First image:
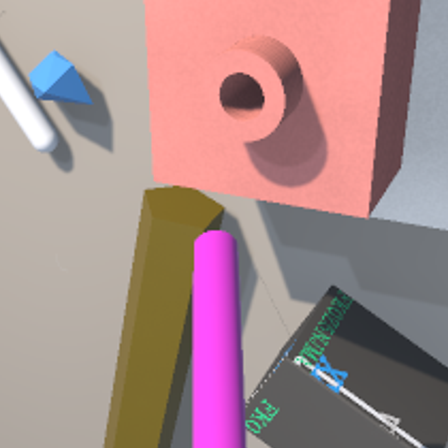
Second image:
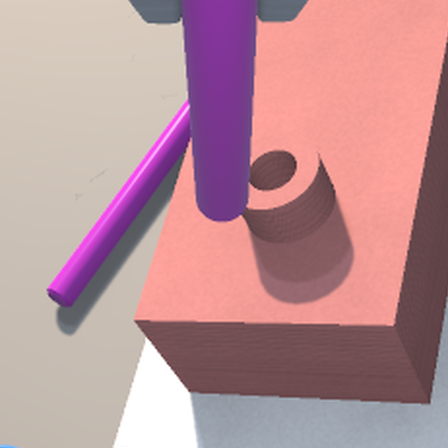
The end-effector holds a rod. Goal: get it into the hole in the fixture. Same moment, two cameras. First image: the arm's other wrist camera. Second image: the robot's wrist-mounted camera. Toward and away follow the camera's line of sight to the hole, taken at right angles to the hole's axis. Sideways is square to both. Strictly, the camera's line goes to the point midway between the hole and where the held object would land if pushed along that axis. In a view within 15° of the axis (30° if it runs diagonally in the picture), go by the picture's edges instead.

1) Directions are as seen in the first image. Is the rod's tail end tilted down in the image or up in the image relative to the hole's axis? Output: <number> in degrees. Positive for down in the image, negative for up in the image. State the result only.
27
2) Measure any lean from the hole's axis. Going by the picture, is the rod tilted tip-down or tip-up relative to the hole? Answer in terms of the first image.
tip-up
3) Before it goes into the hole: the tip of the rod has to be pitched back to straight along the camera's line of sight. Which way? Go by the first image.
Toward the lens
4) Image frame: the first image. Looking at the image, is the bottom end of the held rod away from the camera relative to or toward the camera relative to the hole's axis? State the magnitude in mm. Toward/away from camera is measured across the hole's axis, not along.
12.5 mm away
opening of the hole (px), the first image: (241, 97)
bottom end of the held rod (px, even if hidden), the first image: (215, 244)
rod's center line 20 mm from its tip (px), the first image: (217, 330)
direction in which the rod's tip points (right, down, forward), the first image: [0.00, -0.77, 0.64]
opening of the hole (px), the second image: (272, 170)
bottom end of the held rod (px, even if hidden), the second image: (222, 199)
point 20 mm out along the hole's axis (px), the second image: (230, 88)
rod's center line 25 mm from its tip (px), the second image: (221, 129)
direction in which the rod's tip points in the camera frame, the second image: [0.00, 0.29, 0.96]
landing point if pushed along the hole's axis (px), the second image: (262, 268)
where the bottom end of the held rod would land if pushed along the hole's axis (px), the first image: (254, 202)
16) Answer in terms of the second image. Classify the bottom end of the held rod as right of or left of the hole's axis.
left
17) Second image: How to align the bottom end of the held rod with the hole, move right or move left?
right
